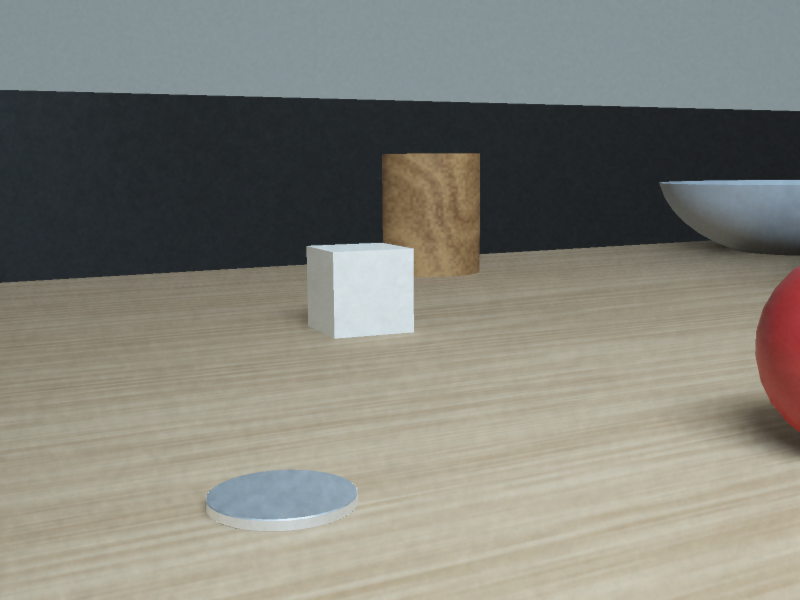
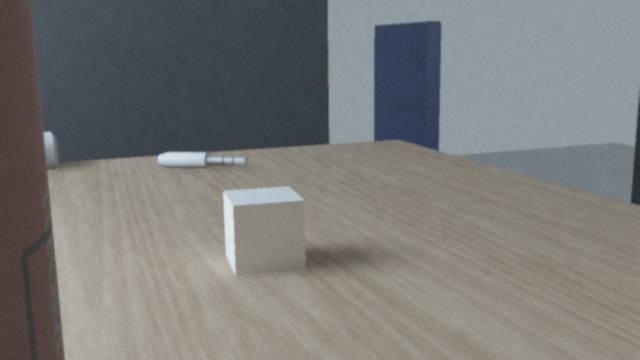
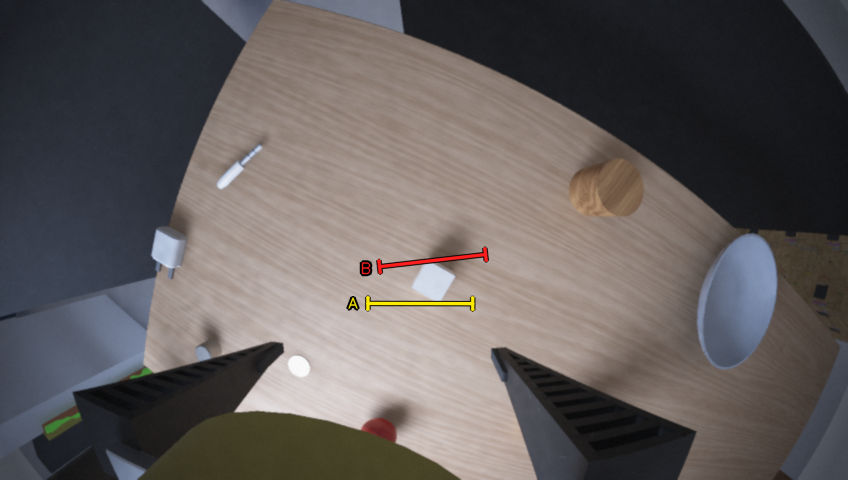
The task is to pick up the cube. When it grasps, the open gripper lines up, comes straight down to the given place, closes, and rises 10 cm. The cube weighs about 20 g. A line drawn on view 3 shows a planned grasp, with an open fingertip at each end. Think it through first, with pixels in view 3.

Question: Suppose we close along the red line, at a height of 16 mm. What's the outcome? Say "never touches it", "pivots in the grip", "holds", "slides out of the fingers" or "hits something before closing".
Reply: Open fingertips: [379, 266] and [485, 254]
Way in: clear.
The fingers overlap it by 11 mm from their tips.
They meet a corner or a slope.
That's too steep for friction to hold.
Answer: slides out of the fingers
